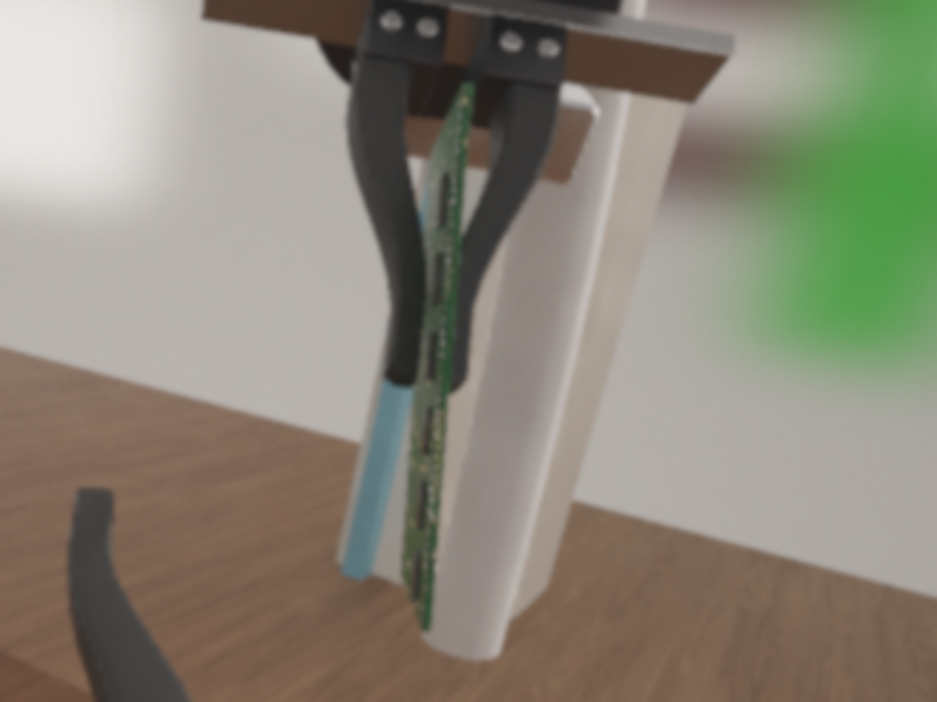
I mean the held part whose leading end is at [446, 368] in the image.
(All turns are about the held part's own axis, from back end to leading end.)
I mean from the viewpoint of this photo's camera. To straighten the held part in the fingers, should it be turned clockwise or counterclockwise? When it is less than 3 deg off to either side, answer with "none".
Clockwise
